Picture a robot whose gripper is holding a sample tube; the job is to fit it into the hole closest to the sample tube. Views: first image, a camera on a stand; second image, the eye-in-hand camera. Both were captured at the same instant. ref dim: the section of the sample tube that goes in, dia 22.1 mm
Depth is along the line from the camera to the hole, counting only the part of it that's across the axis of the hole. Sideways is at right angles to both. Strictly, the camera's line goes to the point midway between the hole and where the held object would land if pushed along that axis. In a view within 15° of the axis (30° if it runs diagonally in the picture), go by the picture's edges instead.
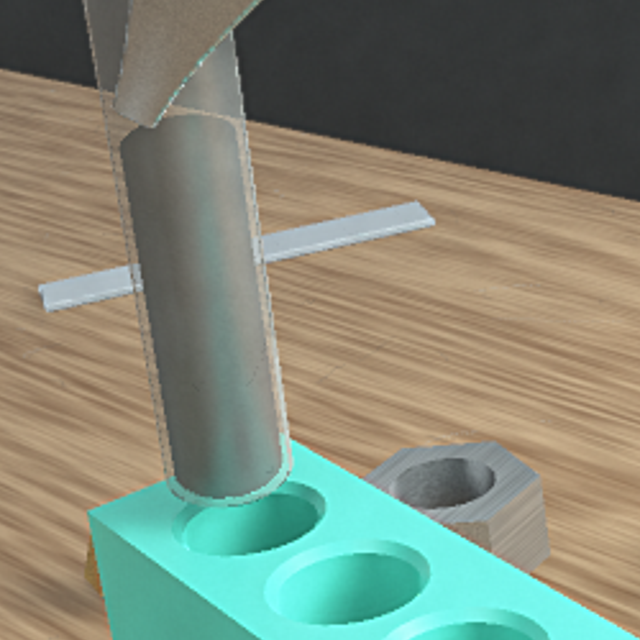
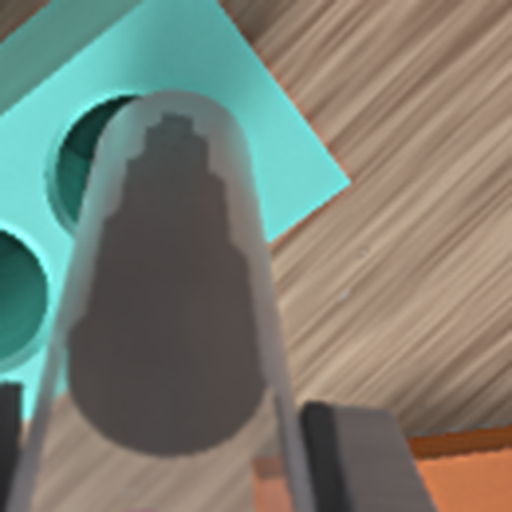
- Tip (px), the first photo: (229, 474)
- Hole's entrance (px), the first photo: (249, 516)
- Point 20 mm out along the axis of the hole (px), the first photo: (230, 410)
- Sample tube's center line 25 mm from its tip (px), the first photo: (210, 349)
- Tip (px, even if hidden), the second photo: (172, 164)
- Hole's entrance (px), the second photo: (134, 175)
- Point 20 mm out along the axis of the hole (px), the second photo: (147, 214)
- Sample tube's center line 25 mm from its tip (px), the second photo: (170, 224)
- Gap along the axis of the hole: 6.0 mm
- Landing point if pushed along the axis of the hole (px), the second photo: (167, 154)
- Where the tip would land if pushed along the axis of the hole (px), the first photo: (235, 504)

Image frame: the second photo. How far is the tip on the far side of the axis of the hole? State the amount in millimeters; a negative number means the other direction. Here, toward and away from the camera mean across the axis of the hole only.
-1.0

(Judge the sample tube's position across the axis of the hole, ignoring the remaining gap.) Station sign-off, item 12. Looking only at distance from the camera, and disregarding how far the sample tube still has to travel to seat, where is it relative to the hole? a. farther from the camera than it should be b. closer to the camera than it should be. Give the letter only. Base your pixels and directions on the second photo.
b

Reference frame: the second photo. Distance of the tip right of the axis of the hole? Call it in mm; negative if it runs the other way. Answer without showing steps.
5.6

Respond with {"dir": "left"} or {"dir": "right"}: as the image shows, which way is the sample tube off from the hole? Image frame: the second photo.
{"dir": "right"}

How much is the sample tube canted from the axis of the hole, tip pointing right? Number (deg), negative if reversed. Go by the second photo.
8

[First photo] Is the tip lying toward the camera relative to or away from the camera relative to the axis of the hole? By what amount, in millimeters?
5.3 mm away
